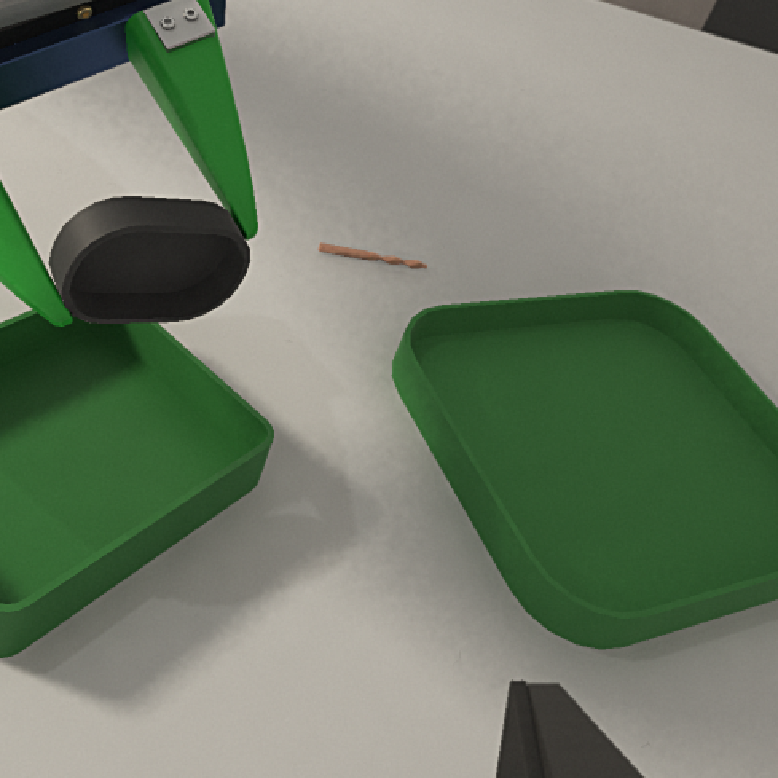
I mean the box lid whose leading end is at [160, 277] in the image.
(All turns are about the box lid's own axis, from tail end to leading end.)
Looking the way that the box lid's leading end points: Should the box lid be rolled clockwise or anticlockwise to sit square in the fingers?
clockwise
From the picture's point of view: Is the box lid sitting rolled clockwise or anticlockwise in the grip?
clockwise
